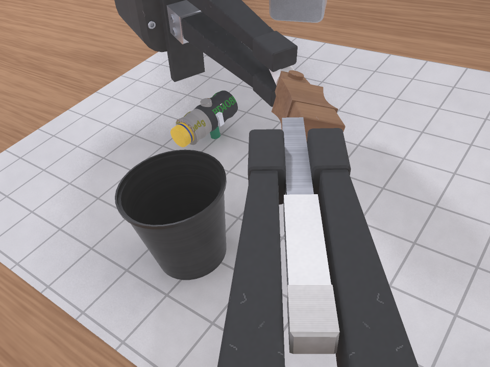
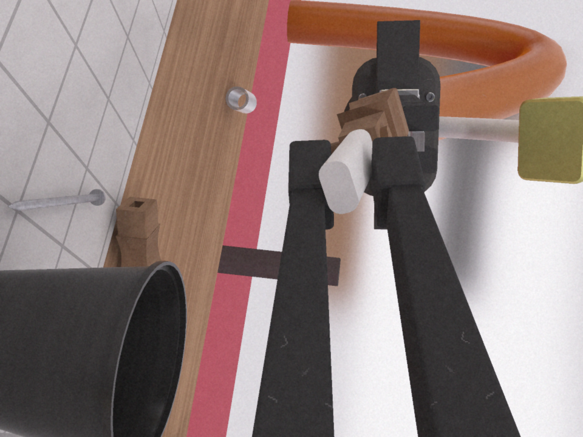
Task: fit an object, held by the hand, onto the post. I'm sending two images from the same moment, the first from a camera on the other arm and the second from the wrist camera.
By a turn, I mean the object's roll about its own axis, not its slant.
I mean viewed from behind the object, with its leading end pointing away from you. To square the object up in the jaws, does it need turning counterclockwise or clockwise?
clockwise
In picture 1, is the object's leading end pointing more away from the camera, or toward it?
toward
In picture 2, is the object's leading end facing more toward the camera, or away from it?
away
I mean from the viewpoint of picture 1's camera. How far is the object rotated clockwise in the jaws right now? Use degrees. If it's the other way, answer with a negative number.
16.6
